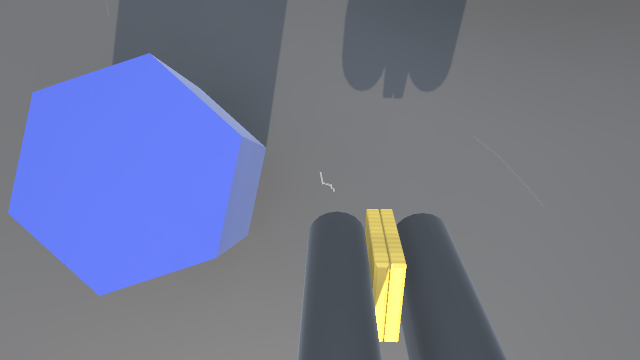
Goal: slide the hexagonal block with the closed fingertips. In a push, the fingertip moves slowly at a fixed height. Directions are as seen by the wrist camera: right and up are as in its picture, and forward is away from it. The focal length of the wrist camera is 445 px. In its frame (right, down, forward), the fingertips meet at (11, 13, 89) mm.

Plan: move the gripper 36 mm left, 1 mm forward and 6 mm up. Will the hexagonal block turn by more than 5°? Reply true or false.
true

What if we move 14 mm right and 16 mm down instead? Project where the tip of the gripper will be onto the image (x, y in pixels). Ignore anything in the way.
(445, 323)

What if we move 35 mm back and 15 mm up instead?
(415, 157)

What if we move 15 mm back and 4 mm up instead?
(388, 234)
